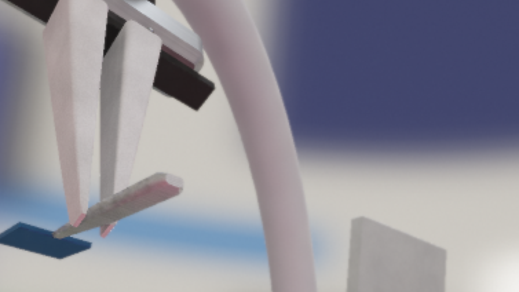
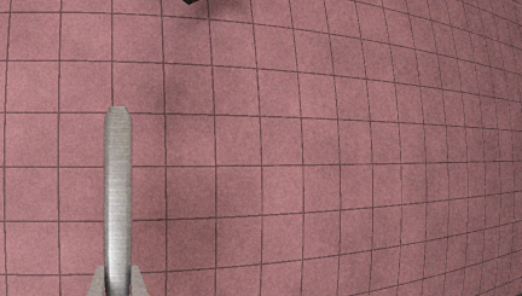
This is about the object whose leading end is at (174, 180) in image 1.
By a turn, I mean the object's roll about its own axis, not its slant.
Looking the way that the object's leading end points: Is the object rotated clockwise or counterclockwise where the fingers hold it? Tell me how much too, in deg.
Clockwise, 5 degrees

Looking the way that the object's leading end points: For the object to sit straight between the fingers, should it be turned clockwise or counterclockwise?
Counterclockwise

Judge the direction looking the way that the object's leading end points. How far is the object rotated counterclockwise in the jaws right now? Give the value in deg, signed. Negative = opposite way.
-5
